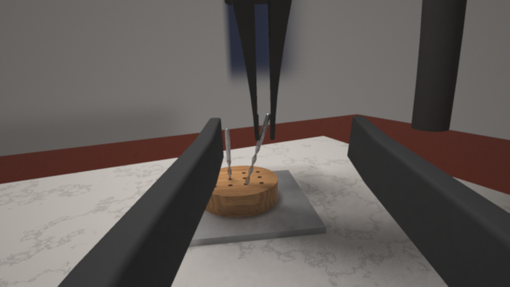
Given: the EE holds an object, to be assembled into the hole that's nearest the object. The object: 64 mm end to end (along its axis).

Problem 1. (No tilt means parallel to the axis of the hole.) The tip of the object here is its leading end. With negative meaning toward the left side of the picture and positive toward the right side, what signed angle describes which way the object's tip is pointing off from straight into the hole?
-19°
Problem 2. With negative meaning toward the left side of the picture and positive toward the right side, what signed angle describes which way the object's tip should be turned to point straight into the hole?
+19°
